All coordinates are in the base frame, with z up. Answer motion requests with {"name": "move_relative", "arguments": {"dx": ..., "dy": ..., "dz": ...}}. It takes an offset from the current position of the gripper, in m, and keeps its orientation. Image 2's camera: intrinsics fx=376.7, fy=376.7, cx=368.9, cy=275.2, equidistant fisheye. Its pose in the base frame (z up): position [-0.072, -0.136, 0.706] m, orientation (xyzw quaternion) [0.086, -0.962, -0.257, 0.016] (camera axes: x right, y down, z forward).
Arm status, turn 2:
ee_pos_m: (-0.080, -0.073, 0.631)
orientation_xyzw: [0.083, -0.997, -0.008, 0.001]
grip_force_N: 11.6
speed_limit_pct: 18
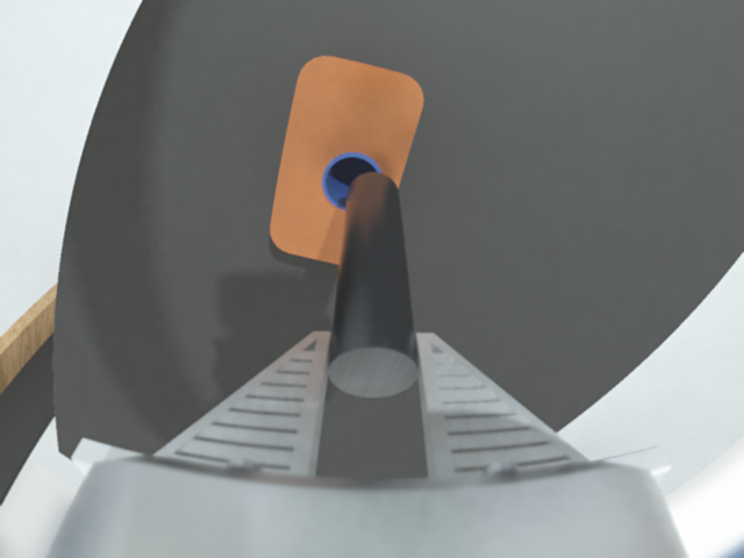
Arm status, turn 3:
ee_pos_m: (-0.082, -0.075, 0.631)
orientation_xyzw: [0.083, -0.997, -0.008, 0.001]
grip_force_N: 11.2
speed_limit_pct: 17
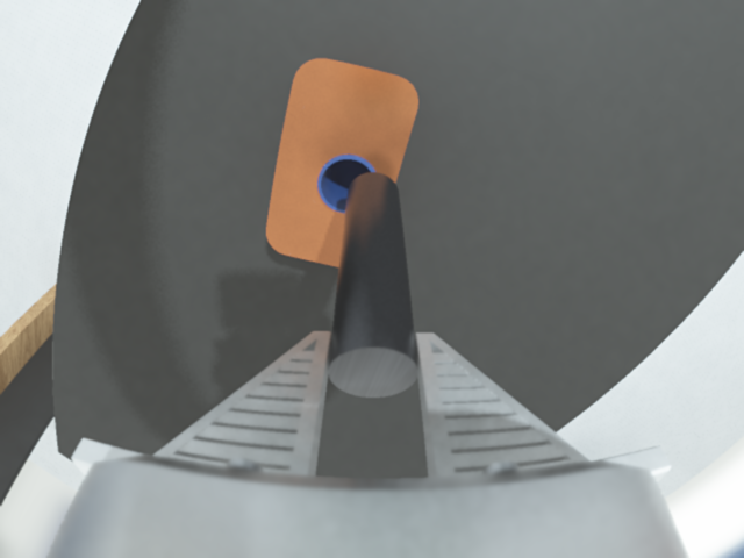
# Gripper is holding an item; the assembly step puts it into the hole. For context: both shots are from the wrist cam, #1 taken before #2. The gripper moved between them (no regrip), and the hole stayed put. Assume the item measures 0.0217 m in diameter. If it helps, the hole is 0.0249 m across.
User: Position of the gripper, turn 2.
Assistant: (-0.080, -0.073, 0.631)

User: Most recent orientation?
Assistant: [0.083, -0.997, -0.008, 0.001]

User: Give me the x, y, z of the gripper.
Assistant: (-0.082, -0.075, 0.631)
